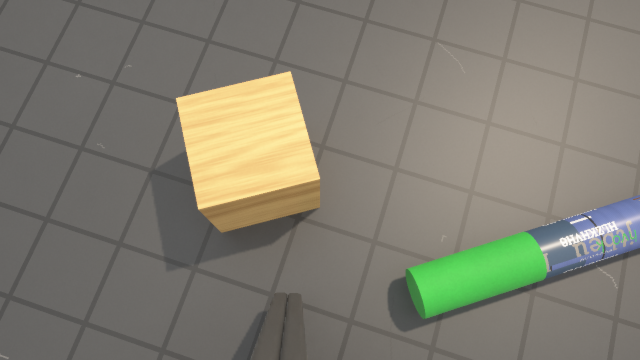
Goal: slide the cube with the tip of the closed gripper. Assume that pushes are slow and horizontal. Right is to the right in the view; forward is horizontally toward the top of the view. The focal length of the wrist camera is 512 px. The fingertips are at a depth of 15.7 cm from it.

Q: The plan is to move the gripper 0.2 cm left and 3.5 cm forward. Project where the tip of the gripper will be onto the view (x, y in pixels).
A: (284, 188)

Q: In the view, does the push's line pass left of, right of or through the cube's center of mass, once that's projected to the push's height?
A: Right of it

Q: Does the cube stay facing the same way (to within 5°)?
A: No.

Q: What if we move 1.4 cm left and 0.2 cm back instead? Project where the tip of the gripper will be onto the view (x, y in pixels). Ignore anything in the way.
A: (241, 303)

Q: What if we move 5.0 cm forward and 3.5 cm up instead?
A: (283, 99)

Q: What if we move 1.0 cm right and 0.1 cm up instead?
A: (320, 298)

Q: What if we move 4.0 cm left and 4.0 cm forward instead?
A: (168, 173)
